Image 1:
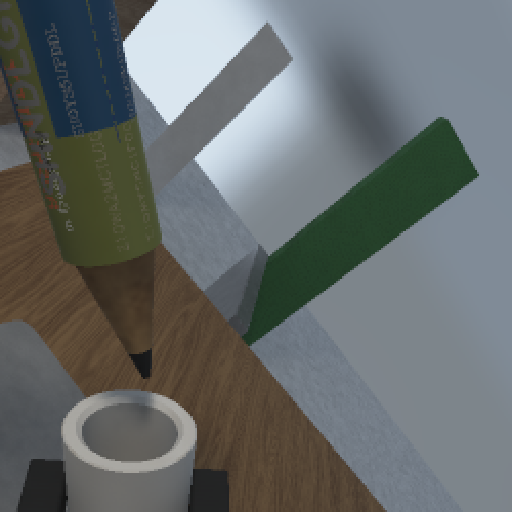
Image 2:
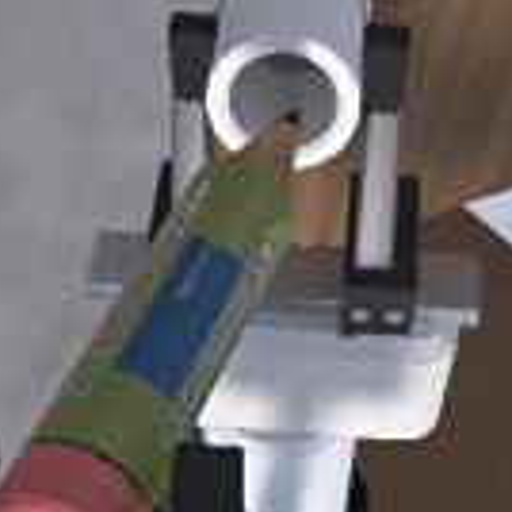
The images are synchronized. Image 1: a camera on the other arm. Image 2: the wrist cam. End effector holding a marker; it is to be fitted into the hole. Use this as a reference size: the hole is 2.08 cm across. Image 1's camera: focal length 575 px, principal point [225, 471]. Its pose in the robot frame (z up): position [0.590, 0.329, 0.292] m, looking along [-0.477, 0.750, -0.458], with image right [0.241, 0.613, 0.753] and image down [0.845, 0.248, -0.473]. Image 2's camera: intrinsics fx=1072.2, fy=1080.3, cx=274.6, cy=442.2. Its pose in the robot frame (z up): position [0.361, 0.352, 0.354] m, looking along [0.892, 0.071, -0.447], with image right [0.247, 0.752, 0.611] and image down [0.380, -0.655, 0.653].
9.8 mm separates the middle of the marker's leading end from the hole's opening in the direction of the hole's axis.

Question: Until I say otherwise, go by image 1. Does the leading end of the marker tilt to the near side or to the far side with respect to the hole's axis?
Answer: Near side
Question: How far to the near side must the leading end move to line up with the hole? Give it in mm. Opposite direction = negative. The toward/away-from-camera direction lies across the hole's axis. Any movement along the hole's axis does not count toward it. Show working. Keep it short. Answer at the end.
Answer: Image 1: leading end at [146, 376], hole at [130, 426]
Image 2: leading end at [295, 113], hole at [282, 106]
Let g be the gap along the axis, d the offset away from image 1's camera, and s the offset to the right in image 1
s ≈ 3.1 mm
In image 1 it looks 10.9 mm out along the axis: 0.79 g + 0.61 d - 0.01 s = 10.9
In image 2 it looks 0.9 mm out along the axis: 0.56 g - 0.82 d - 0.11 s = 0.9
Solving: g = 9.8 mm, d = 5.2 mm
So: 5.2
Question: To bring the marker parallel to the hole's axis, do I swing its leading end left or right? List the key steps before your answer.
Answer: Leading end at [146, 376]
50 mm back along its center line: [74, 104]
If it were straight, that would be at [156, 103]
The difference has a component of 82.7 px left
At about 6.56 px/mm, that's 82.7 / 6.56 = 12.6 mm
Its back end leans asin(12.6 / 50) = 15° that way, so its leading end points right
So: Left
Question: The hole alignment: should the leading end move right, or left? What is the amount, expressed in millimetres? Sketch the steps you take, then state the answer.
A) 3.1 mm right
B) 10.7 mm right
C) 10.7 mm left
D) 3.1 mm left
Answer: Leading end at [146, 376], hole at [130, 426]
Gap along the axis ≈ 9.8 mm
Pushed straight in, it lands at [145, 412]
Its miss has a component of 14.3 px right
Scale that way ≈ 4.58 px/mm
Offset = 14.3 / 4.58 = 3.1 mm
So: D
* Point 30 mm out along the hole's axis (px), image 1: [132, 296]
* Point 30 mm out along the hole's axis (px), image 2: [271, 209]
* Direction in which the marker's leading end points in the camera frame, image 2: [0.32, -0.73, 0.61]
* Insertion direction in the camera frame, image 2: [0.07, -0.78, 0.63]
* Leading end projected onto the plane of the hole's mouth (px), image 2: [298, 81]
